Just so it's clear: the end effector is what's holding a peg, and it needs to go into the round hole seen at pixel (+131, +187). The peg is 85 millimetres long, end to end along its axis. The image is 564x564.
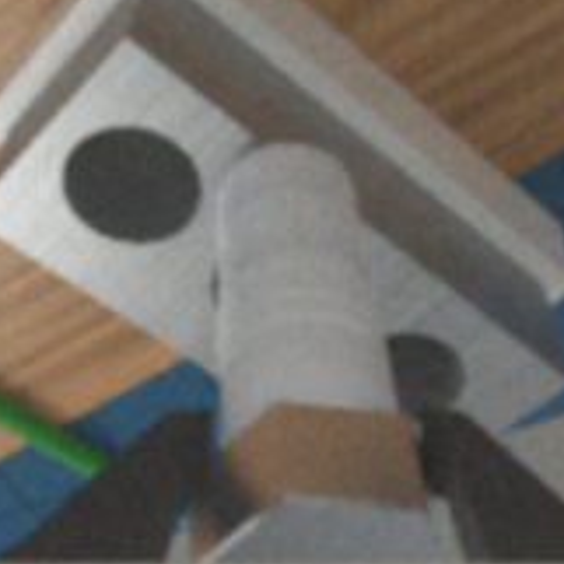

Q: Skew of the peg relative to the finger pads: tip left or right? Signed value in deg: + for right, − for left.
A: -5
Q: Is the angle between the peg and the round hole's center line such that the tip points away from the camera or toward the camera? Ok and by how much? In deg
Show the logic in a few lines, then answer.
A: If it were straight, the peg would be seen about 34° from end-on
It's seen about 34° from end-on
Its rear end leans 34 - 34 = 0°
=> 0 deg
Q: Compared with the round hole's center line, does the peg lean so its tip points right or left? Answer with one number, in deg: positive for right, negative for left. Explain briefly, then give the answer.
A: Tip at [286, 202]
50 mm back along its center line: [306, 388]
If it were straight, that would be at [278, 389]
The difference has a component of 26.8 px right
At about 6.7 px/mm, that's 26.8 / 6.7 = 4.0 mm
Its rear end leans asin(4.0 / 50) = 5° that way, so its tip points left
=> -5
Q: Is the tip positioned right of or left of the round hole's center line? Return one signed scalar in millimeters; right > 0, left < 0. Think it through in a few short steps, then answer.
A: Tip at [286, 202], round hole at [131, 187]
Gap along the axis ≈ 2.2 mm
Pushed straight in, it lands at [286, 196]
Its miss has a component of 154.1 px right
Scale that way ≈ 5.4 px/mm
Offset = 154.1 / 5.4 = 28.5 mm
=> 28.5
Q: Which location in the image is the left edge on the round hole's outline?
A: [60, 176]
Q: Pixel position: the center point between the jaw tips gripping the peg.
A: [315, 428]
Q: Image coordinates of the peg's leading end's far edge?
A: [275, 257]
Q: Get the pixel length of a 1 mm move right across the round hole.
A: 5.5
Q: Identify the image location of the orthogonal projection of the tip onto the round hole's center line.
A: [130, 193]
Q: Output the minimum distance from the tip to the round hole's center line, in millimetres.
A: 28.7 mm
